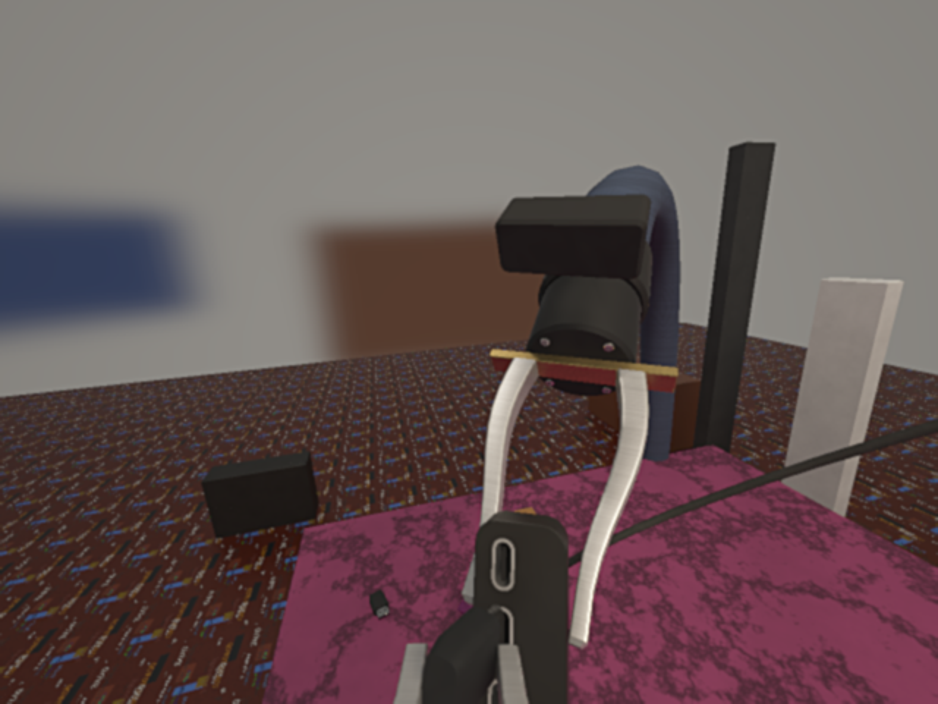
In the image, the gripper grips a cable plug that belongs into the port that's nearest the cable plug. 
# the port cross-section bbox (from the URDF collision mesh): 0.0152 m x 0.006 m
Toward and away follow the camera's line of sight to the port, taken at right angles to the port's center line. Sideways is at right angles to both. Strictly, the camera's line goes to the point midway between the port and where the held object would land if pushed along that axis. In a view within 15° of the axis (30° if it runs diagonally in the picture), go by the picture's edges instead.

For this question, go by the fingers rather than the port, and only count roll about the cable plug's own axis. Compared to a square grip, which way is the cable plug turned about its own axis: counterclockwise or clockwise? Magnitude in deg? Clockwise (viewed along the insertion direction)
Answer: 8° clockwise

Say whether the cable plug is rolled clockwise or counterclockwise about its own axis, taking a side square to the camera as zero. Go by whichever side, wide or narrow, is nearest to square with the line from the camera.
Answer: Counterclockwise

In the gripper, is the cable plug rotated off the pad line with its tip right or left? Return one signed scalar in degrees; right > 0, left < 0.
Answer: 28

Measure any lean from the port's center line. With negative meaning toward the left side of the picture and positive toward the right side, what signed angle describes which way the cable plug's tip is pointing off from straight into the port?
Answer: +10°

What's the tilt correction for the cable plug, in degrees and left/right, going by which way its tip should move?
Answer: 10° left

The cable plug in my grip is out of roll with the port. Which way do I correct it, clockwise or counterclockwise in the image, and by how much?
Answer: Counterclockwise, by 6°.

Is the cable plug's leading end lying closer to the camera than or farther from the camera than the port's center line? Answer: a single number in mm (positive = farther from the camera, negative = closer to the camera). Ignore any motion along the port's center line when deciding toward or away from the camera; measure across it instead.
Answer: -6.5

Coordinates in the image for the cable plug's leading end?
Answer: x=494, y=629

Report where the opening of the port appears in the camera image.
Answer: x=501, y=634

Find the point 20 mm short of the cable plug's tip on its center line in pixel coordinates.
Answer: x=465, y=661

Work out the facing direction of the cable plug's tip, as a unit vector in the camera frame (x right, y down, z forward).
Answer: [0.47, 0.19, 0.86]

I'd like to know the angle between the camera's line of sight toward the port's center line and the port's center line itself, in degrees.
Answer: 29

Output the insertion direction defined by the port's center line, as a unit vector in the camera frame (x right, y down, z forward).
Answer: [0.30, 0.19, 0.94]

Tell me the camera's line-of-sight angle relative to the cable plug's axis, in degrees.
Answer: 34

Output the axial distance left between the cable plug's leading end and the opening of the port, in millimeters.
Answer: 11.8

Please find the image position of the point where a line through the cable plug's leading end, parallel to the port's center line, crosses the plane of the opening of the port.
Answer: x=502, y=612
